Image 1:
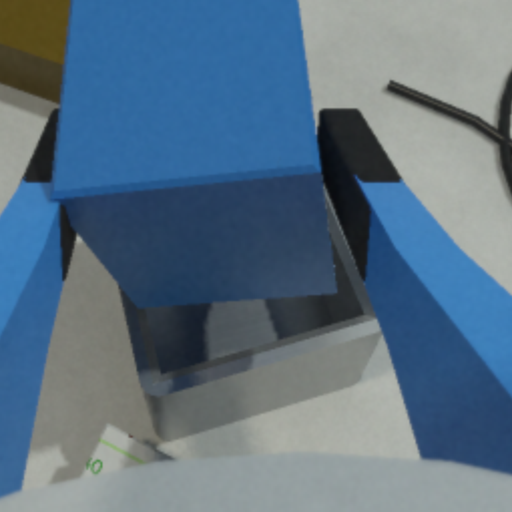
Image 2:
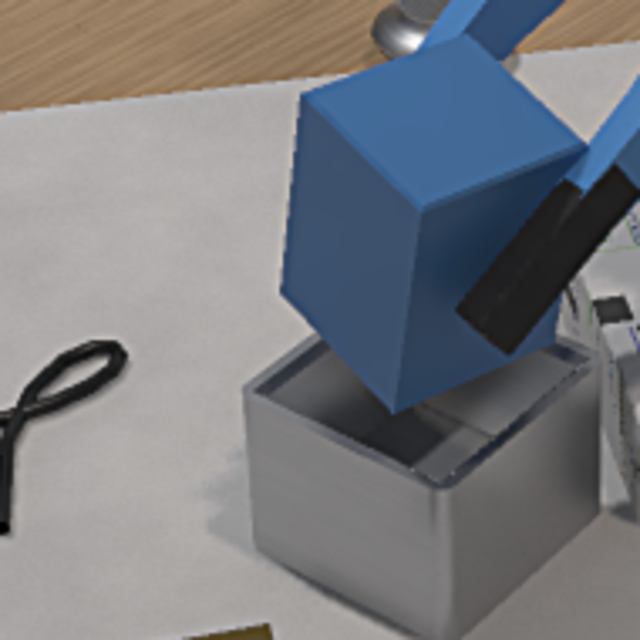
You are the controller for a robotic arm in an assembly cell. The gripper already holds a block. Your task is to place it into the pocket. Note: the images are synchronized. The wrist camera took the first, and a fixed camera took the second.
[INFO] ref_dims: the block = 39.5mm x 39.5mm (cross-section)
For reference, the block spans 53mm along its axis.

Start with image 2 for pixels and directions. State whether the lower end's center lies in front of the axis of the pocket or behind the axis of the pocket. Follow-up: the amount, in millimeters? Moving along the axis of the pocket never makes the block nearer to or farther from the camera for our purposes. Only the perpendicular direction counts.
In front, 1.0 mm

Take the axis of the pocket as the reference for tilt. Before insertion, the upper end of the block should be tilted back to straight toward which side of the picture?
Left

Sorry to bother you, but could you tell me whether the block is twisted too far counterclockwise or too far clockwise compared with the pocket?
Clockwise

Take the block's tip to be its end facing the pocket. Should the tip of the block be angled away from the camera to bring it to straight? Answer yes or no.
no

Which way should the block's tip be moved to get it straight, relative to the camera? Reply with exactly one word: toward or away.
toward
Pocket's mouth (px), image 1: (232, 243)
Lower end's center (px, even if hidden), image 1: (231, 209)
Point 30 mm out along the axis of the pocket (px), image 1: (234, 177)
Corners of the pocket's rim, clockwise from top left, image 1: (115, 183), (291, 137), (366, 311), (160, 371)
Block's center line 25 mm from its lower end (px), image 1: (210, 153)
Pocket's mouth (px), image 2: (423, 374)
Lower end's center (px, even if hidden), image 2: (416, 321)
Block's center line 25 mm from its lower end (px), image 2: (429, 227)
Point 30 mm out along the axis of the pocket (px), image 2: (418, 254)
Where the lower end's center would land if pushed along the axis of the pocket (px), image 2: (419, 377)
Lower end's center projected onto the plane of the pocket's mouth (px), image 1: (230, 238)

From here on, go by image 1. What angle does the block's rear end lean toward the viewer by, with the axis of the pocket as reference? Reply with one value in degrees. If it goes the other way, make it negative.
3

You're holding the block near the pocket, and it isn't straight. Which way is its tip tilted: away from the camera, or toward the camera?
away
